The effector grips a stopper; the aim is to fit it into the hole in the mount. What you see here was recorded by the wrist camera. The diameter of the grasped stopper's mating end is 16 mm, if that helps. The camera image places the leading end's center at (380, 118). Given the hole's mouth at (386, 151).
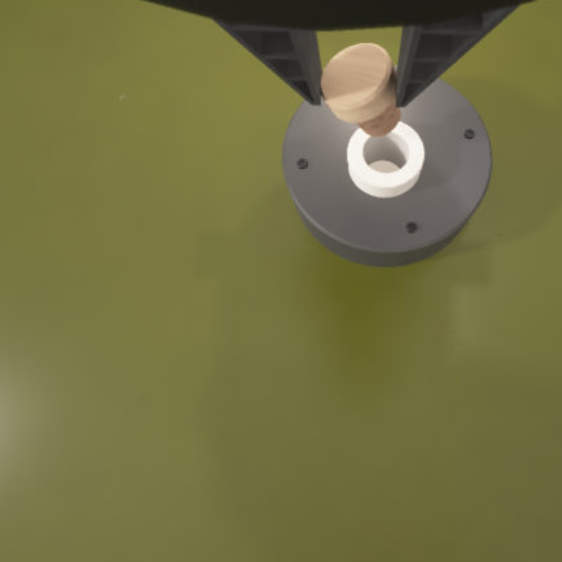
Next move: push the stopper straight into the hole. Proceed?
Not yet. Tilt the stopper's tail end 22° right, pivoting on its leading end. Move the stopper 3.1 mm right and 6.7 mm closer to the camera. Then slide it straight in.
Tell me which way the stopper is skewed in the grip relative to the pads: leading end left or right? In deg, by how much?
22° right
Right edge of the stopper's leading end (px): (400, 115)
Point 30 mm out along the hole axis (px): (392, 100)
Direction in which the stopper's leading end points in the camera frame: [0.39, 0.32, 0.87]
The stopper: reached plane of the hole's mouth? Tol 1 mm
No
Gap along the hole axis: 10.8 mm
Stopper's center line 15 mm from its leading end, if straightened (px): (382, 89)
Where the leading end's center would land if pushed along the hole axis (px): (378, 134)
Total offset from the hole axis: 7.3 mm
